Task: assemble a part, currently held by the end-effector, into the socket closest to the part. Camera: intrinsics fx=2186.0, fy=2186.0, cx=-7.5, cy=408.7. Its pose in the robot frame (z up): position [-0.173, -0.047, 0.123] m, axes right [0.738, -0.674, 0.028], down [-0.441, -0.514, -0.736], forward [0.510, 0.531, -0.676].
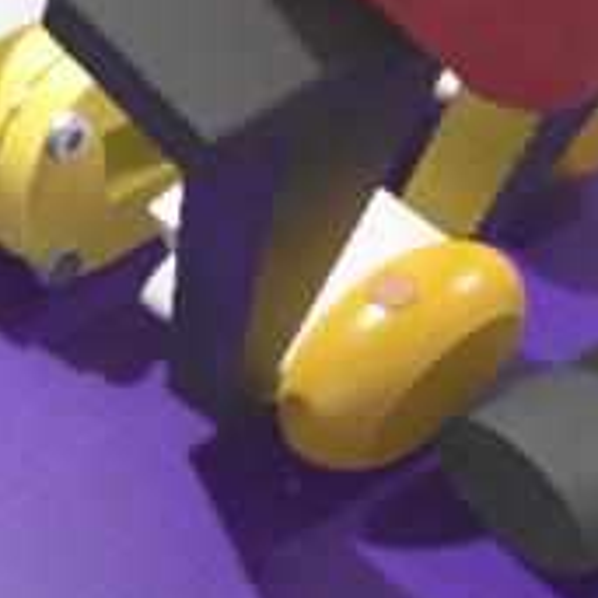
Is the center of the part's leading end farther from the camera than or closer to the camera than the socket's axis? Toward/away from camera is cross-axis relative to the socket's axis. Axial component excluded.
farther
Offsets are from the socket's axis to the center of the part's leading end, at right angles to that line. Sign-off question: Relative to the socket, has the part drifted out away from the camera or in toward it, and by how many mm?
Out away from the camera, 1.4 mm
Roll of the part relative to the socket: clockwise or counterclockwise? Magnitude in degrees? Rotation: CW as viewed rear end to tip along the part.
16° counterclockwise
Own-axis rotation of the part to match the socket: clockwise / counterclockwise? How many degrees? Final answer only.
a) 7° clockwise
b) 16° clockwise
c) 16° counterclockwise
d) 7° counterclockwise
b
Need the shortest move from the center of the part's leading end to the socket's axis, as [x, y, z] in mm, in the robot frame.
[0.2, 0.0, 2.3]
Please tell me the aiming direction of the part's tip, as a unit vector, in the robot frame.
[0.05, 1.00, 0.07]
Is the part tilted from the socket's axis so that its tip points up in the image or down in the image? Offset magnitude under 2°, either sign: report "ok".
up
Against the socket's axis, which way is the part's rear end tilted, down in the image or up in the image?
down
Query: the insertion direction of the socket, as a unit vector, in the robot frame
[0.00, 1.00, 0.00]
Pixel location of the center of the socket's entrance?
(149, 145)
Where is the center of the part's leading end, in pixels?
(198, 195)
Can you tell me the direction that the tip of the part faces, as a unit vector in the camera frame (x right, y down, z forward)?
[-0.64, -0.58, 0.51]
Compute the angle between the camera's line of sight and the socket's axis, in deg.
57
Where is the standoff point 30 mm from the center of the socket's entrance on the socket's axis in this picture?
(338, 265)
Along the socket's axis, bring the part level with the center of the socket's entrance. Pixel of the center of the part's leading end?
(146, 162)
